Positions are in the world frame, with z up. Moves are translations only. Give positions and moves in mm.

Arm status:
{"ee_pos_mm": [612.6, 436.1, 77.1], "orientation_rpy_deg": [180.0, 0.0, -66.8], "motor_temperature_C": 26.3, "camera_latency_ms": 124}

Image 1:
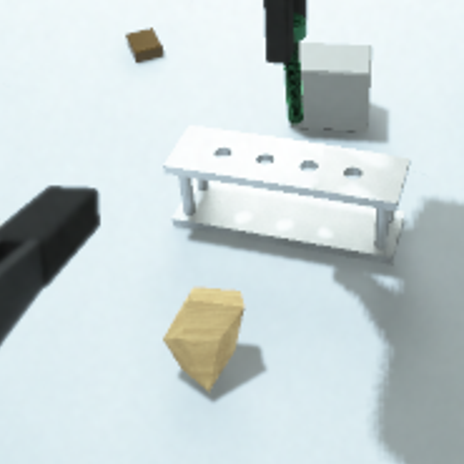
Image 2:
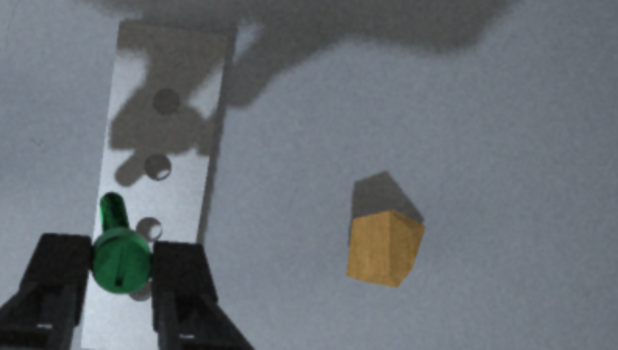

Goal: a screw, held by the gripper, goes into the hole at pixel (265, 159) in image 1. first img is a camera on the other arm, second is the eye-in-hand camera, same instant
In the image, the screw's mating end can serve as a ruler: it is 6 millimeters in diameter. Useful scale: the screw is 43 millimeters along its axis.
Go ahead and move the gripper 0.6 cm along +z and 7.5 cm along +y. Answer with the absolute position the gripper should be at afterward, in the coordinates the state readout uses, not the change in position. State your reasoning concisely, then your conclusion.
Now at [612.6, 436.1, 77.1]
Move by [0.0, 75.0, 6.0]
x: 612.6 + 0.0 = 612.6
y: 436.1 + 75.0 = 511.1
z: 77.1 + 6.0 = 83.1
=> [612.6, 511.1, 83.1]
